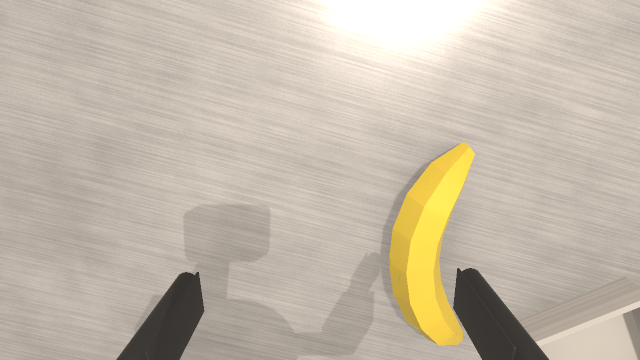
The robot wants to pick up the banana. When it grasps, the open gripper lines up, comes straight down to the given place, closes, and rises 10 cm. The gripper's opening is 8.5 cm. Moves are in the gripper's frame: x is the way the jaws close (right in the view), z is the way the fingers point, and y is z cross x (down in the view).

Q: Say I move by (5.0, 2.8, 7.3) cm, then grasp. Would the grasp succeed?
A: Yes

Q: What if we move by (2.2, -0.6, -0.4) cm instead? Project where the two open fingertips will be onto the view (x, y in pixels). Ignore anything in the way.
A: (262, 281) and (529, 278)

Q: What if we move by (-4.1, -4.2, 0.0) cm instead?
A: (49, 173) and (329, 168)

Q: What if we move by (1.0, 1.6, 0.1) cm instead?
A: (236, 328) and (478, 326)

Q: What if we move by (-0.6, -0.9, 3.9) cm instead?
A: (215, 222) and (409, 218)

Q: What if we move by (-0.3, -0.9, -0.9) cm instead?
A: (176, 284) and (457, 280)

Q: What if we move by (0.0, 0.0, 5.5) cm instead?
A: (240, 224) and (413, 222)
